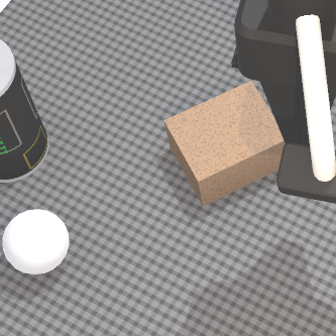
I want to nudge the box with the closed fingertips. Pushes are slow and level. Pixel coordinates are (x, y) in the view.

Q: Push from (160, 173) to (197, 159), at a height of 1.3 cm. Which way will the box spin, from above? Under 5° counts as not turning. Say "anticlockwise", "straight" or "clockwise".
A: straight

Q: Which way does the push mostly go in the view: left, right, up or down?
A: right
